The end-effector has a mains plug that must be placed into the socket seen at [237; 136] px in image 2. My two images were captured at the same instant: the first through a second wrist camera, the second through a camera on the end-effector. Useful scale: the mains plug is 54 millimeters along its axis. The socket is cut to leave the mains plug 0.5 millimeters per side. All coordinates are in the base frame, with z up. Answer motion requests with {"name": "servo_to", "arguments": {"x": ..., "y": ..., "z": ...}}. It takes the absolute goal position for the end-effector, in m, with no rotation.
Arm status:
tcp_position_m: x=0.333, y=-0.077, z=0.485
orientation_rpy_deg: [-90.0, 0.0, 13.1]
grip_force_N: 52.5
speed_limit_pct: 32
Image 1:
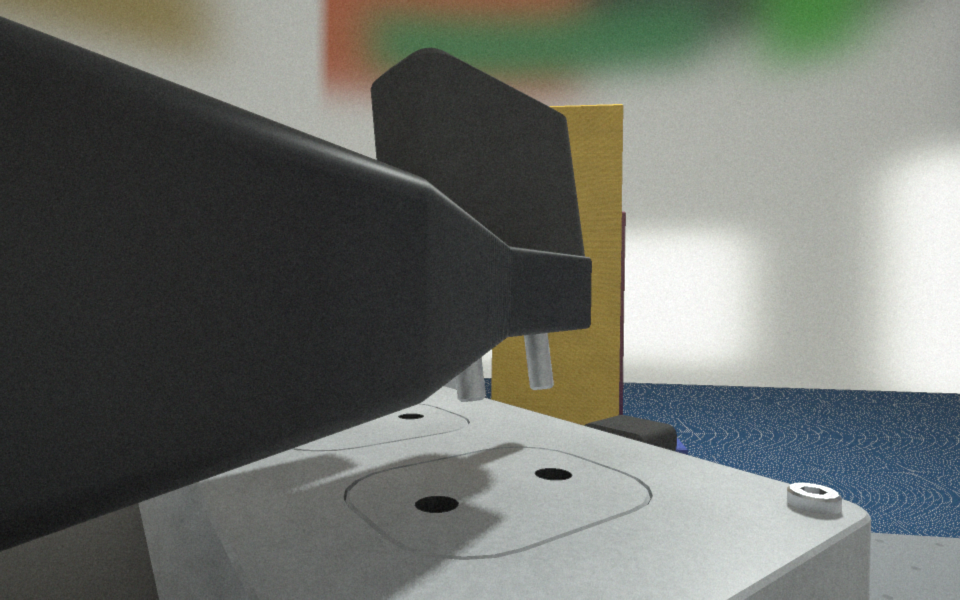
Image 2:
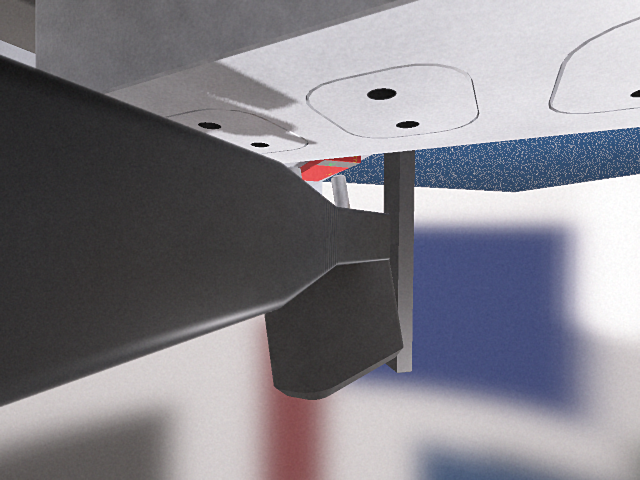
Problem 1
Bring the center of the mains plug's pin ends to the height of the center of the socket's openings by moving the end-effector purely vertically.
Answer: {"name": "servo_to", "arguments": {"x": 0.333, "y": -0.077, "z": 0.477}}
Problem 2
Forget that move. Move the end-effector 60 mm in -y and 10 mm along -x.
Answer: {"name": "servo_to", "arguments": {"x": 0.323, "y": -0.137, "z": 0.485}}
